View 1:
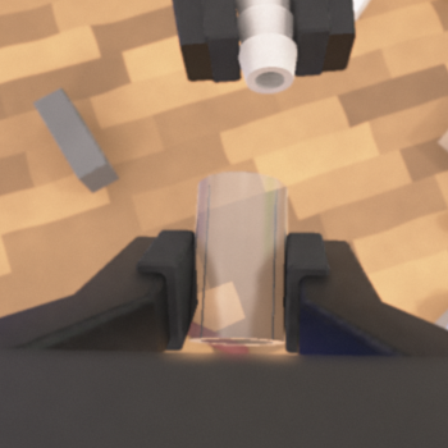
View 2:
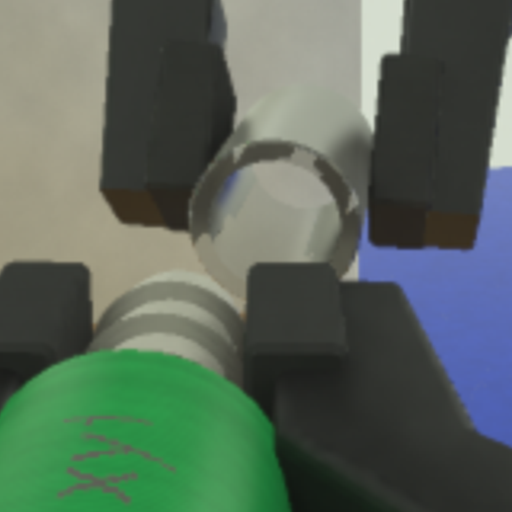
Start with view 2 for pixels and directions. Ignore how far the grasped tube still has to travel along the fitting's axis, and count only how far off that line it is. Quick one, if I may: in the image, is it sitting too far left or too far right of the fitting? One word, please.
right
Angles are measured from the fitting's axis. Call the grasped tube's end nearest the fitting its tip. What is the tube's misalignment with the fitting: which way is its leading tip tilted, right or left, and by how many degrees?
Left, 6 degrees
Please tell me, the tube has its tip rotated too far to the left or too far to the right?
Too far to the left.
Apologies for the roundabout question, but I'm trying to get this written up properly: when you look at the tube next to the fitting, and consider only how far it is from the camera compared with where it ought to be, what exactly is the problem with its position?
It's too close to the camera
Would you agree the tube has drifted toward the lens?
Yes
